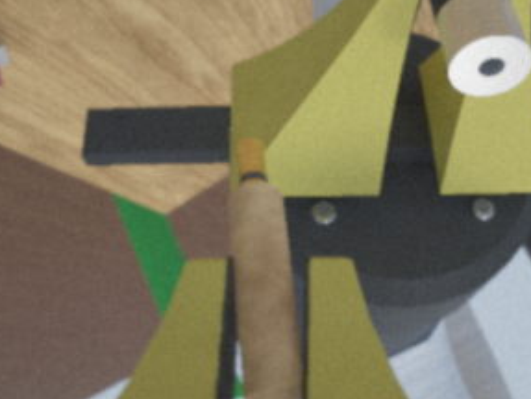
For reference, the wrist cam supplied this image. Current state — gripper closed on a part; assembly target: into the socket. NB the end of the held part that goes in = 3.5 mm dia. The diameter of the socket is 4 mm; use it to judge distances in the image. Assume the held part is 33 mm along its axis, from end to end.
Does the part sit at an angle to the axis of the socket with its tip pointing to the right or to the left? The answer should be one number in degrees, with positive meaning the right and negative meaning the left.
-4
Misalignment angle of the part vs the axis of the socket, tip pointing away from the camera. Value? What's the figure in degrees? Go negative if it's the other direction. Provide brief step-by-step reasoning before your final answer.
Tip at [250, 146]
30 mm back along its center line: [272, 367]
If it were straight, that would be at [256, 375]
The difference has a component of 5.9 px nearer to the camera
At about 3.43 px/mm, that's 5.9 / 3.43 = 1.7 mm
Its back end leans asin(1.7 / 30) = 3° that way, so its tip points further from the camera
=> 3
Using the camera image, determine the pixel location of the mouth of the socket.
[491, 67]
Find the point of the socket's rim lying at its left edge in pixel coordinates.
[477, 69]
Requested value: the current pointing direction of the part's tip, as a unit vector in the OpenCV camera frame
[-0.13, -0.80, 0.59]
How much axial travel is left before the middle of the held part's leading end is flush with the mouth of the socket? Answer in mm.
6.9 mm
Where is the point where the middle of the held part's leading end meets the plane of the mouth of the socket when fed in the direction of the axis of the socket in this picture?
[250, 105]
